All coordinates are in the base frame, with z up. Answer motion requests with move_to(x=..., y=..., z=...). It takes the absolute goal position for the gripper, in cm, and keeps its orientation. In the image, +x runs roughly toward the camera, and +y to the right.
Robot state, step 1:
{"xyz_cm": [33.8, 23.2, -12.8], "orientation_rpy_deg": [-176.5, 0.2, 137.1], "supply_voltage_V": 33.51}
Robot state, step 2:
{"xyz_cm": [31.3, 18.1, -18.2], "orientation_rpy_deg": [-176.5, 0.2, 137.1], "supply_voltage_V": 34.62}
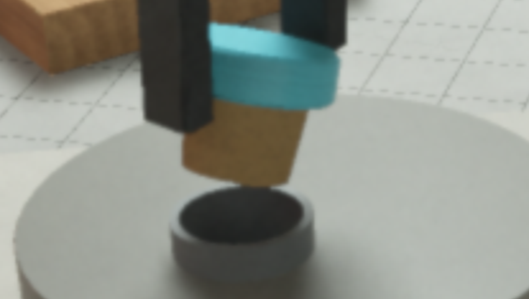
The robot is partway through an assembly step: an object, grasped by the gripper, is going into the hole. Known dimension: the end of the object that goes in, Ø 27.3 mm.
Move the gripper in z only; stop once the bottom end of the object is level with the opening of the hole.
move_to(x=31.3, y=18.1, z=-19.0)

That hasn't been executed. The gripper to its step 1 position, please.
move_to(x=33.8, y=23.2, z=-12.8)
